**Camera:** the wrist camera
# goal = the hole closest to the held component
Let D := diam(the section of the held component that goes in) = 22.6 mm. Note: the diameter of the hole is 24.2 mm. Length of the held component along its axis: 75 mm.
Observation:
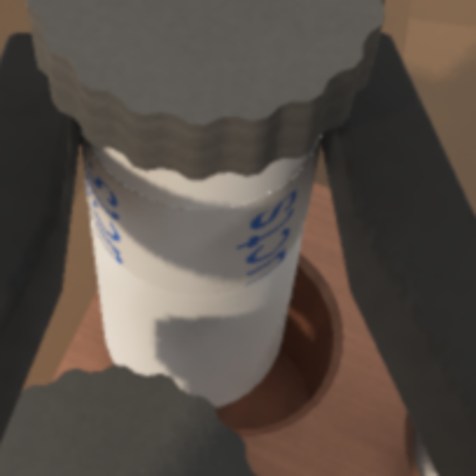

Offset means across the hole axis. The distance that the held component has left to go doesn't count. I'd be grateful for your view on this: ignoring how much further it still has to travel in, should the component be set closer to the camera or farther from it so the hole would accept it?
farther

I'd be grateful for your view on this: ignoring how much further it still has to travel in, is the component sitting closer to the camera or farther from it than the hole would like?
closer

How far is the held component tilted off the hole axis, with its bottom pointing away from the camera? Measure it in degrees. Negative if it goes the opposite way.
0

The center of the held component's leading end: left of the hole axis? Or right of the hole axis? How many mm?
6.0 mm left

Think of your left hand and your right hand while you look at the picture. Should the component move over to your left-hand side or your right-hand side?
It should move over to the right-hand side.

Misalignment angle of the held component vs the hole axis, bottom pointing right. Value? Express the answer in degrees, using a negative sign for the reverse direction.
0
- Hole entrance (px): [240, 329]
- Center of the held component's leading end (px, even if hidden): [193, 321]
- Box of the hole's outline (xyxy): [146, 240, 334, 426]
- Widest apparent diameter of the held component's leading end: 160 px
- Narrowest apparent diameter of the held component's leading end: 156 px
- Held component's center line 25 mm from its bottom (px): [196, 237]
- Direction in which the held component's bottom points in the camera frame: [0.00, 0.62, 0.79]
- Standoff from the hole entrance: 3.0 mm
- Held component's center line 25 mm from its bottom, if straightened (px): [196, 237]
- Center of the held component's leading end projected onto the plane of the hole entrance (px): [192, 329]
